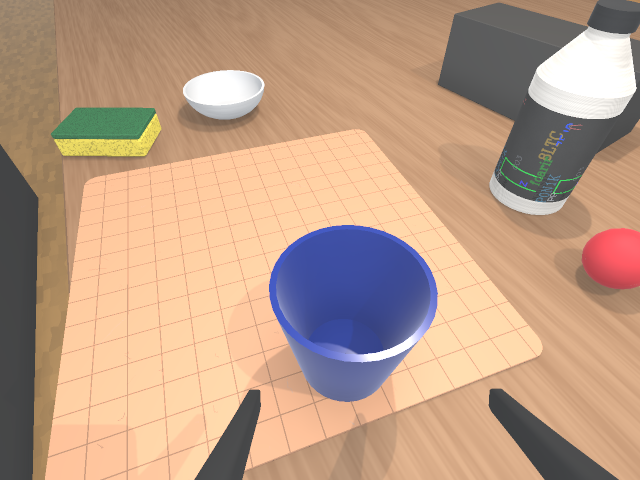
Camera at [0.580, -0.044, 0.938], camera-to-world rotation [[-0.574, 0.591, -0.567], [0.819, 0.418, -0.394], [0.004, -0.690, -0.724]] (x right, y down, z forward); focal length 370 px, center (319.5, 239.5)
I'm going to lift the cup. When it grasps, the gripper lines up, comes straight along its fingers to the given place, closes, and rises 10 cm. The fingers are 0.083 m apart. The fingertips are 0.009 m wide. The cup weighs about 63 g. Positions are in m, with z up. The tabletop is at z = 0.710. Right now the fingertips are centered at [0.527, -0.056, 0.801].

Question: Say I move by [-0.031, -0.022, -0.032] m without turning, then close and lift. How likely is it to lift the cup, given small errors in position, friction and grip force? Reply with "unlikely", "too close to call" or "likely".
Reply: too close to call

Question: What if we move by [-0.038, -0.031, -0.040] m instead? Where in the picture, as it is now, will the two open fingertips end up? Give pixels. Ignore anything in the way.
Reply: [272, 333] and [428, 333]

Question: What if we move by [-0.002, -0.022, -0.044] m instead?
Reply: [238, 404] and [413, 403]

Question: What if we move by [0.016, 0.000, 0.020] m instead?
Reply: [217, 418] and [494, 417]

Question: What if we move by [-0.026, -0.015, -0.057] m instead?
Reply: [283, 380] and [440, 380]

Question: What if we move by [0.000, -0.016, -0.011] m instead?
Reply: [233, 386] and [439, 385]

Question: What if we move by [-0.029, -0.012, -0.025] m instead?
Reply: [288, 352] and [464, 351]

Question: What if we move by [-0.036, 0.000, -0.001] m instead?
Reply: [318, 327] and [515, 327]
